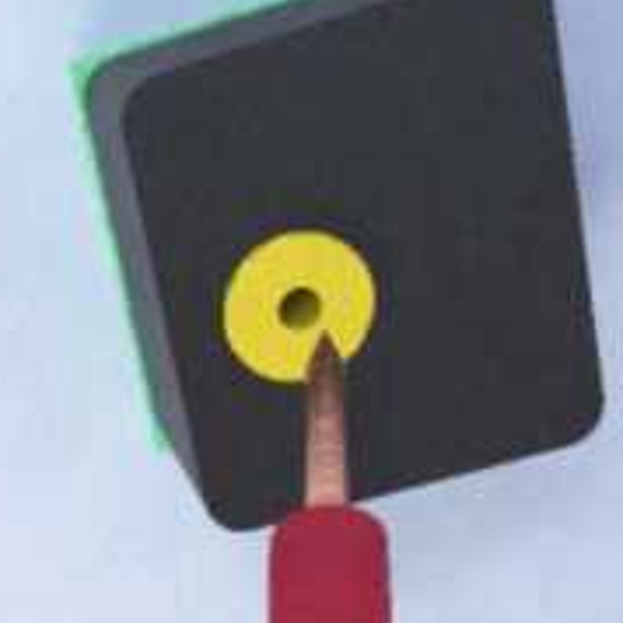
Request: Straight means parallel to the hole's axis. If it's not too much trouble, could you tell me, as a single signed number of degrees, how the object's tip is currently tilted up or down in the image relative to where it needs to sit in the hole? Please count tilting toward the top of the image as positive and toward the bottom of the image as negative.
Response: +28°
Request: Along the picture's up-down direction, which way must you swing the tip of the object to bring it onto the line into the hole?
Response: Downward
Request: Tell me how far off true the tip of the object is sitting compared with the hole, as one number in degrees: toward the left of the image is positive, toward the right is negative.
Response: -7°
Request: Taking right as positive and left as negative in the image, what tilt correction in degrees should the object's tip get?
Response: -7°
